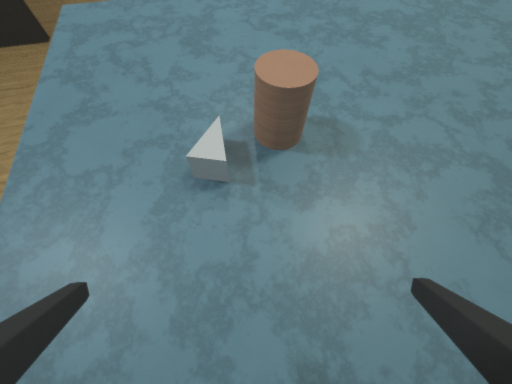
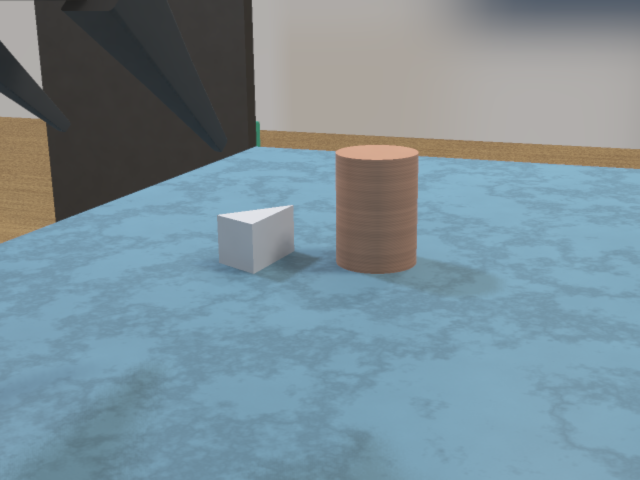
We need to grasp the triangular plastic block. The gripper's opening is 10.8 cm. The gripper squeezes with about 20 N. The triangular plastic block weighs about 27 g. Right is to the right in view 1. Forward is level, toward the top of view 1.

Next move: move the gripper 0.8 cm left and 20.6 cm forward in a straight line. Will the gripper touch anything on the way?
No.
